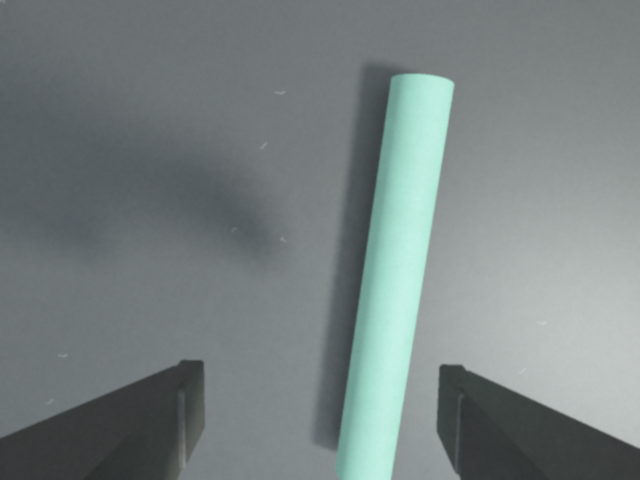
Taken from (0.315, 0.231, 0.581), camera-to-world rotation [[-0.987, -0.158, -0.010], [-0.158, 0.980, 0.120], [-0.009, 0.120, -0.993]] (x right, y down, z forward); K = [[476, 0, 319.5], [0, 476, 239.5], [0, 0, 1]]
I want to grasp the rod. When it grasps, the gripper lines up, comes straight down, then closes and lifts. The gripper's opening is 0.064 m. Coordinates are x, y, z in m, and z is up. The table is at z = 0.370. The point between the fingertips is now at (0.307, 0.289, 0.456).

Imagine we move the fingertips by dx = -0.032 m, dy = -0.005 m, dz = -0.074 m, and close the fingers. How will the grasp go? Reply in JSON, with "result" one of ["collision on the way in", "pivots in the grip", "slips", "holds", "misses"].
{"result": "holds"}

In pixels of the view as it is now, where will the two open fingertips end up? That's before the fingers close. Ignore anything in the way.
(322, 318) and (472, 321)
